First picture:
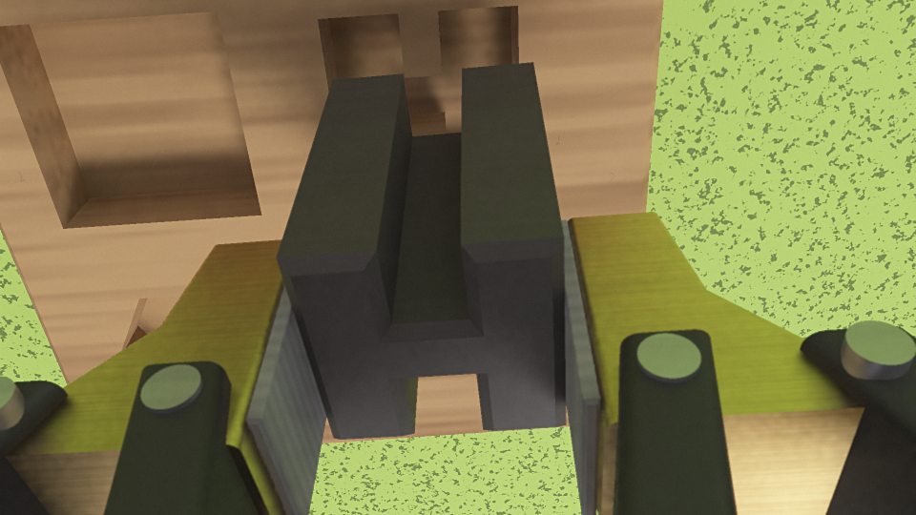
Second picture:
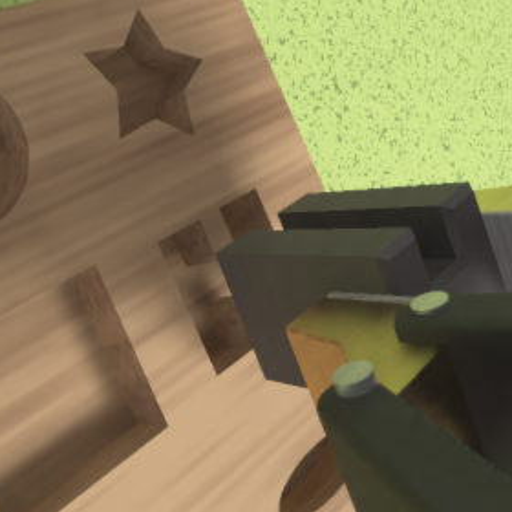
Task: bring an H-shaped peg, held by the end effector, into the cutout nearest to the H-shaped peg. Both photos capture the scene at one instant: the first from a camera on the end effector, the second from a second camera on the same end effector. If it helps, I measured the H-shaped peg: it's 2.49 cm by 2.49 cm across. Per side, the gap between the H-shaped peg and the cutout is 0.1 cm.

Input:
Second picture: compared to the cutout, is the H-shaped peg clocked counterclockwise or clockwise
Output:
counterclockwise
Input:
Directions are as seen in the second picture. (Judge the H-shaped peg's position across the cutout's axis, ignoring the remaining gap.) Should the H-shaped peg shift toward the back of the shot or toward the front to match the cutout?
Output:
Toward the front
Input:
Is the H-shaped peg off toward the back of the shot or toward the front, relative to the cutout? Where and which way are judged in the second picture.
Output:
Toward the back
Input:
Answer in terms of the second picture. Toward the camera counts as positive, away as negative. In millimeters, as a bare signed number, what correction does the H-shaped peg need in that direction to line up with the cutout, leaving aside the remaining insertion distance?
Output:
3
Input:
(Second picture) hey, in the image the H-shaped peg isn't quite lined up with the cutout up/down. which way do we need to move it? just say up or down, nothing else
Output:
up
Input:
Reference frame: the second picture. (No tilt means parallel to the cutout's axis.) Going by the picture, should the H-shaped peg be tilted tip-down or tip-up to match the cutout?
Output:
tip-down
